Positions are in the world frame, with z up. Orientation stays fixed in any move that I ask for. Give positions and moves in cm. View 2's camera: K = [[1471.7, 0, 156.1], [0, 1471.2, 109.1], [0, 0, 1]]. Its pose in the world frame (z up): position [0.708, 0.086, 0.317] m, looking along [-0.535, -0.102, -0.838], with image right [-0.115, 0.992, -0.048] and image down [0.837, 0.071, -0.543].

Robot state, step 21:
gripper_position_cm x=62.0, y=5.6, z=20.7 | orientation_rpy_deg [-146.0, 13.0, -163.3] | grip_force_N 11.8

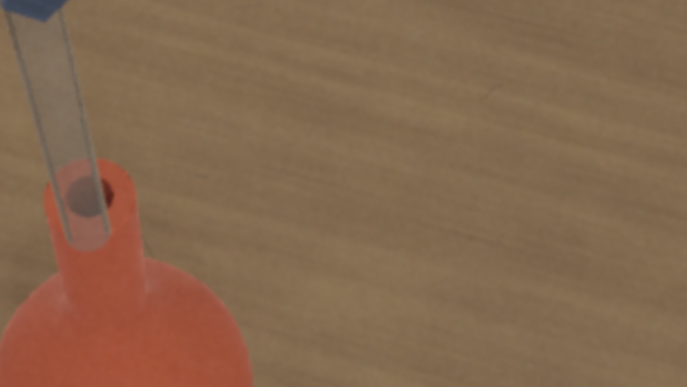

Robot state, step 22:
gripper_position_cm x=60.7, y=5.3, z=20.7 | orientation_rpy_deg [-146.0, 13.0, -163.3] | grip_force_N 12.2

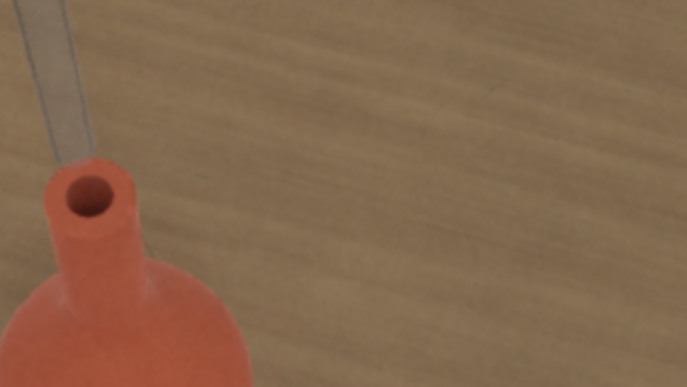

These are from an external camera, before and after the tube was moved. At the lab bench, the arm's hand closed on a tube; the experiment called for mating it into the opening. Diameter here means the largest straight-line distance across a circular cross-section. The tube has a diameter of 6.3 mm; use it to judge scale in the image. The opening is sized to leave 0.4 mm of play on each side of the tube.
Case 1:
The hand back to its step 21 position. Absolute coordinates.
x=62.0, y=5.6, z=20.7
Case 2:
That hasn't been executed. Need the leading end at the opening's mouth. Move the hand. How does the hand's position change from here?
x=0.3, y=0.2, z=-0.9
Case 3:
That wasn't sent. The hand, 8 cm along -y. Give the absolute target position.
x=60.7, y=-2.7, z=20.7
